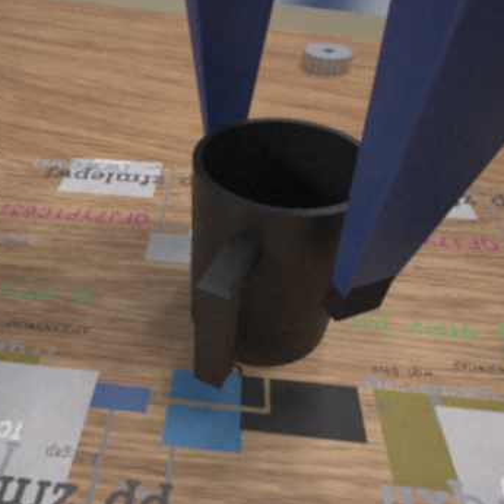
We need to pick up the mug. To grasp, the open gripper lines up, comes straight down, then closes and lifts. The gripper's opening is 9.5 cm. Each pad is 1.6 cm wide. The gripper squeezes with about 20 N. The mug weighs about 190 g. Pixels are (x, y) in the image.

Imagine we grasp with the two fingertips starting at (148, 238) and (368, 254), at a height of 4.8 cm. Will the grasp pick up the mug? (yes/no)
yes
